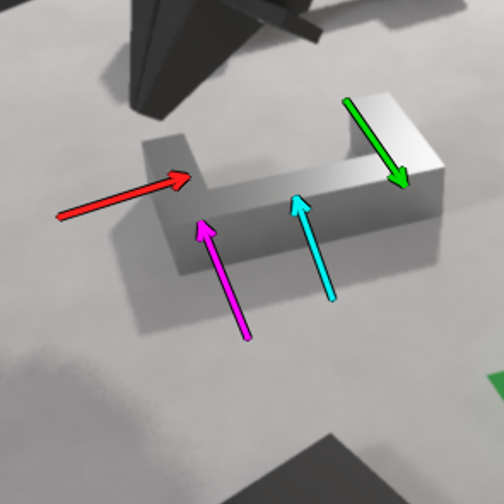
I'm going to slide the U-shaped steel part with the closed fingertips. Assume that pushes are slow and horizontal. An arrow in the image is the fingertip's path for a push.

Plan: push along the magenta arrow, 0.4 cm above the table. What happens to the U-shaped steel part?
It slides, and turns clockwise by about 40° (seen from above).

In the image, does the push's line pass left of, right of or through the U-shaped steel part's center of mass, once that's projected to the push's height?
Left of it

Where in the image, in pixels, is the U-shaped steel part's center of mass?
[296, 189]

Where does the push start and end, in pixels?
From [247, 337] to [201, 223]
